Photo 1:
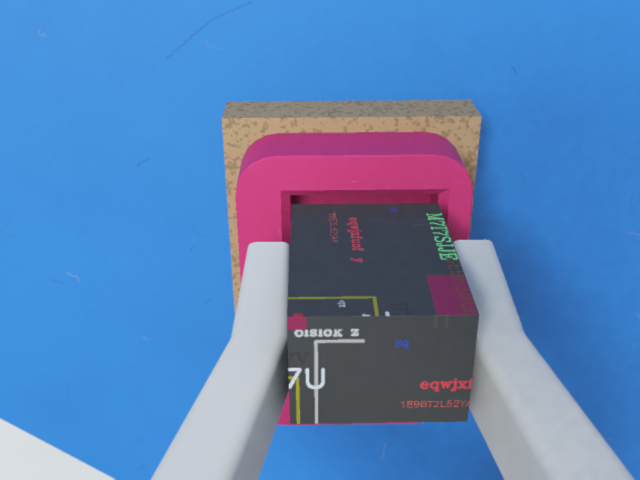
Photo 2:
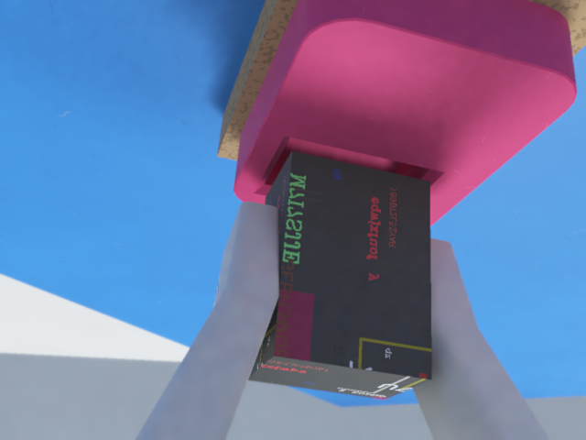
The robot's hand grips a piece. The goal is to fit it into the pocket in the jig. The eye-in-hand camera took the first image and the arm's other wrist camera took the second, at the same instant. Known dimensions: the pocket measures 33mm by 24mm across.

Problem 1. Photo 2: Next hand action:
It's lined up and straight, so guide it straight in.
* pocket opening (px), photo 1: (363, 246)
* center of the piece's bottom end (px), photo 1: (364, 249)
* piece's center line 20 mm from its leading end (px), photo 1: (370, 297)
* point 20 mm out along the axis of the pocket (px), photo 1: (370, 293)
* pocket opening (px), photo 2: (344, 183)
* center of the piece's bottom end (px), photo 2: (344, 189)
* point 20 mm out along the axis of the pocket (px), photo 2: (340, 263)
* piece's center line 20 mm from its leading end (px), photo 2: (340, 269)
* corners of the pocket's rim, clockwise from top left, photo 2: (290, 142), (432, 174), (389, 217), (263, 191)
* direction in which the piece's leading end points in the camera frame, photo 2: [0.08, -0.90, 0.43]
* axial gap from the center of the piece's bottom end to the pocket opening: 1.5 mm
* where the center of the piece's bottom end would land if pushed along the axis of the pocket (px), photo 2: (344, 183)
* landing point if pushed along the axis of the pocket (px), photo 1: (363, 246)
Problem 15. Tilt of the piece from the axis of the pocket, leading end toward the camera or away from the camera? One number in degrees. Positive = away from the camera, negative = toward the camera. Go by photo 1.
0.0
